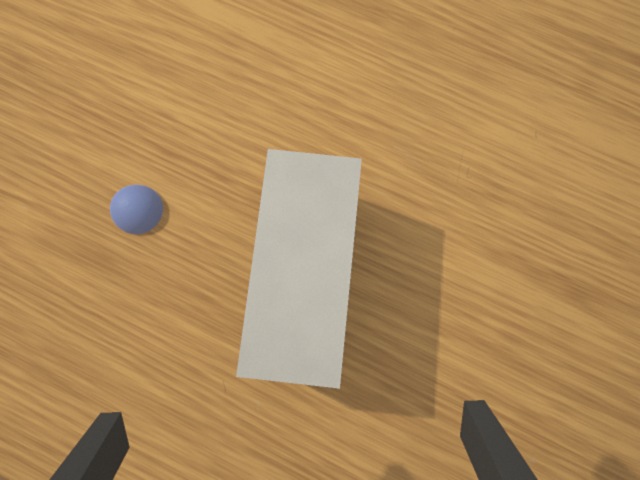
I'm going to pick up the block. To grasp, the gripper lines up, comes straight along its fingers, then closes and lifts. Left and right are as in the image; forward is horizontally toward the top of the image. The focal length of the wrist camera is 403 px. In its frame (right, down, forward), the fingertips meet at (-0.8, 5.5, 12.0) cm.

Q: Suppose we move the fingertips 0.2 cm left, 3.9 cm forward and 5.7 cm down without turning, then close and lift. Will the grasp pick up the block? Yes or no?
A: Yes
